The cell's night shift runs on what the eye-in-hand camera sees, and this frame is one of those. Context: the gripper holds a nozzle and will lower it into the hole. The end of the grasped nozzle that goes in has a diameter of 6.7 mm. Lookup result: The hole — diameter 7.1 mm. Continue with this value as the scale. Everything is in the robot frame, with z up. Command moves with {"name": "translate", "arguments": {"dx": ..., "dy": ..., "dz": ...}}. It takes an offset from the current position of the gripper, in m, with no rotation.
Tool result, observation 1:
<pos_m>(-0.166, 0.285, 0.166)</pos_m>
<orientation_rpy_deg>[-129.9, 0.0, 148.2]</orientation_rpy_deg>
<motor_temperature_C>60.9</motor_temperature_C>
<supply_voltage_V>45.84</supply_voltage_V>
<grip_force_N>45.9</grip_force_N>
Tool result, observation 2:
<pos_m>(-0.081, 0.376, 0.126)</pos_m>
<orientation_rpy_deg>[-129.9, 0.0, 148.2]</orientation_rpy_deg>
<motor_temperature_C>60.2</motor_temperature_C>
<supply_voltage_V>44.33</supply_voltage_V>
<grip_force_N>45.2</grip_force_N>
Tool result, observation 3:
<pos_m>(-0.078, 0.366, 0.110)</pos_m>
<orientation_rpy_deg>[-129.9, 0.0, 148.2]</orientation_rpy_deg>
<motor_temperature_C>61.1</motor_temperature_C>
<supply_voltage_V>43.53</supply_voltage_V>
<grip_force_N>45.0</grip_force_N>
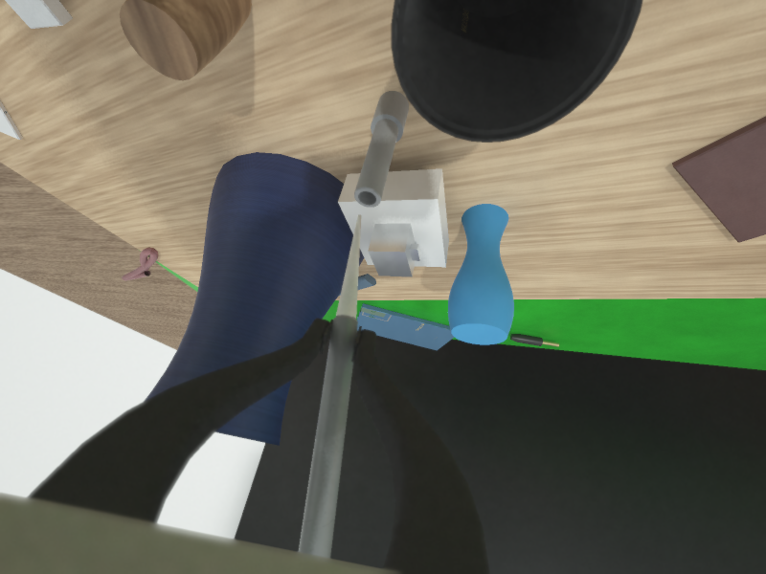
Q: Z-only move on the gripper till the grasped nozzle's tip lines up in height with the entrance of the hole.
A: {"name": "translate", "arguments": {"dx": 0.000, "dy": 0.000, "dz": -0.008}}
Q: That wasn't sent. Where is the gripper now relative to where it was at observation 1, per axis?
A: (0.088, 0.081, -0.056)
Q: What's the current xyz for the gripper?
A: (-0.078, 0.366, 0.110)
